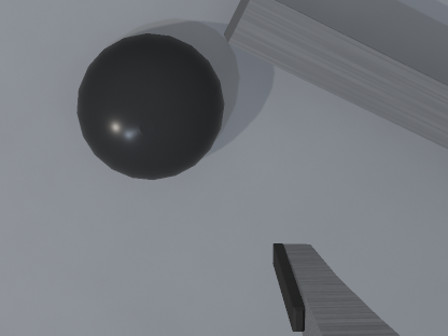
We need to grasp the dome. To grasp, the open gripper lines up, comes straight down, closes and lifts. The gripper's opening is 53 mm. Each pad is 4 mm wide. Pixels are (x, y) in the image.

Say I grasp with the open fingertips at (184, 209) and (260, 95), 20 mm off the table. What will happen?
The fingers miss it, and close on air.
